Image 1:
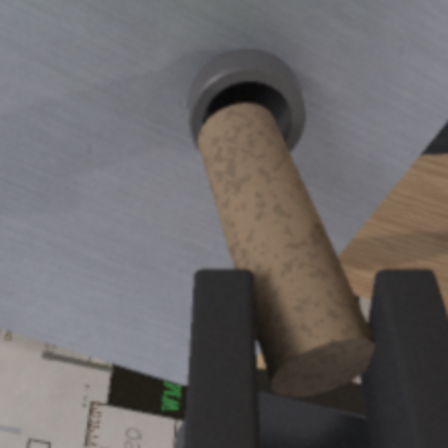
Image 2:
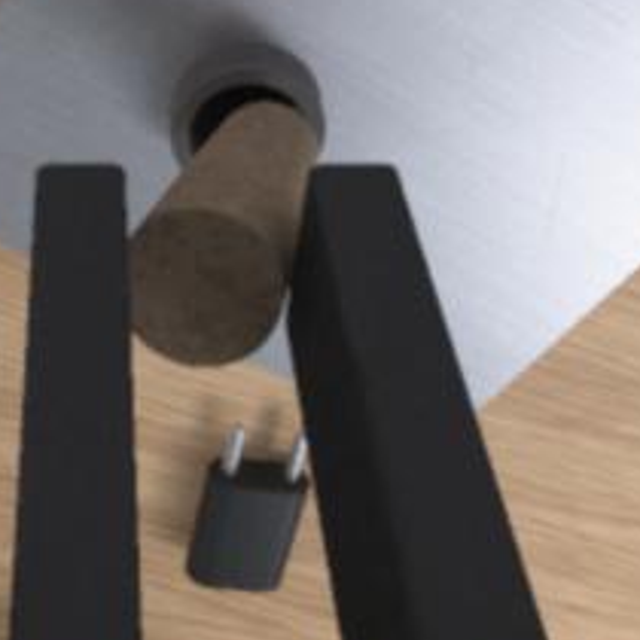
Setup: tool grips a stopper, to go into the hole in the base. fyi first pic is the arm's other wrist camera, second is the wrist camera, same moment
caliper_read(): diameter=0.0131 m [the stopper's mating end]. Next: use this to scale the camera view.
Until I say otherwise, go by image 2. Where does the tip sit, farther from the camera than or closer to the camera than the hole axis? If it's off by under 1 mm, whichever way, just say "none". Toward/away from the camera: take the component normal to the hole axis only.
none
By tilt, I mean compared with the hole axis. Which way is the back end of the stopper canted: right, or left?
It's canted left.
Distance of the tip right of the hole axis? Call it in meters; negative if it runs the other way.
+0.0018
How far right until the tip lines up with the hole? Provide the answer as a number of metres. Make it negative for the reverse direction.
-0.0018
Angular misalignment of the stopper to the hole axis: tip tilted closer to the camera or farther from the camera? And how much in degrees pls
farther, 17°
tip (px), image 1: (236, 134)
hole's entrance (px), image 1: (247, 123)
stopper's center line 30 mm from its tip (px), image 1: (300, 303)
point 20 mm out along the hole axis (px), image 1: (259, 202)
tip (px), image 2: (266, 154)
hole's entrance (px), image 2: (247, 136)
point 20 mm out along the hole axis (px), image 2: (256, 240)
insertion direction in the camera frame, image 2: [0.06, -0.63, 0.77]
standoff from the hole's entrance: 0.0034 m
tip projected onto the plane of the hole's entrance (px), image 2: (264, 138)
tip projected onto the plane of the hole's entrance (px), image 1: (234, 122)
